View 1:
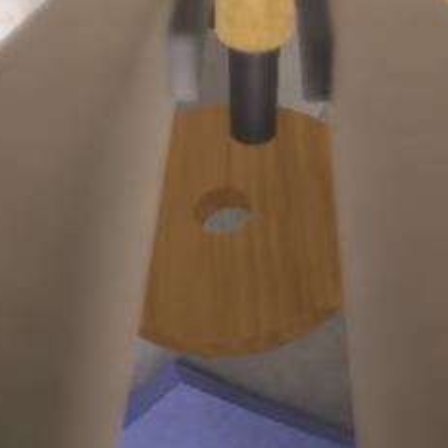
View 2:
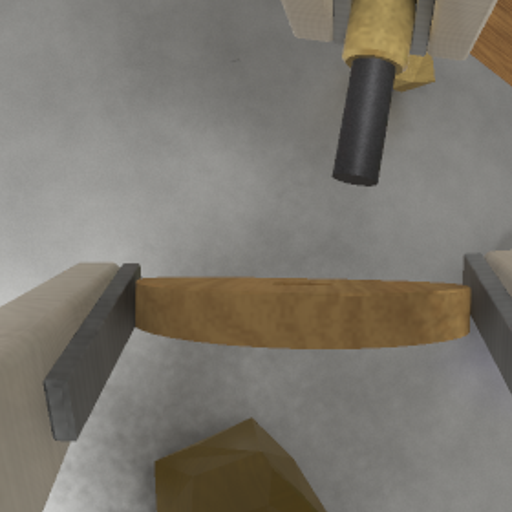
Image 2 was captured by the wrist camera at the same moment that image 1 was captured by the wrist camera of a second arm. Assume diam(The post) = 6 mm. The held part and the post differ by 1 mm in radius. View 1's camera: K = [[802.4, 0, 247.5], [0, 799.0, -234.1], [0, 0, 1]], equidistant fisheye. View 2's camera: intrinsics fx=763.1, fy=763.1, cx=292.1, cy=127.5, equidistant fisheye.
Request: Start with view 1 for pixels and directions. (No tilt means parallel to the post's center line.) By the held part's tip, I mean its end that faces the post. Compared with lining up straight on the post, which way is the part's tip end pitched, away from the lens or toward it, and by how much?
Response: Toward the lens, 7°
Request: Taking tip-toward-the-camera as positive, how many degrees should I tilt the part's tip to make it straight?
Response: -7 degrees
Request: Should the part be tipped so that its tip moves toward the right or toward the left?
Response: Its tip should move toward the right.
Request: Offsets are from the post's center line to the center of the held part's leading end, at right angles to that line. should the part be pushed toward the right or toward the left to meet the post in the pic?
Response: toward the right
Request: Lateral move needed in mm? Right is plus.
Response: 4.1 mm
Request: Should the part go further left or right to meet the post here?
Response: right
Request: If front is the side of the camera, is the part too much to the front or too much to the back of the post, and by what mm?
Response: Too much to the front, 1.4 mm.
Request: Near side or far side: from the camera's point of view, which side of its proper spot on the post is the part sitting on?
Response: Near side
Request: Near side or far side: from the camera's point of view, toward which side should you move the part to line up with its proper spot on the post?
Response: Far side
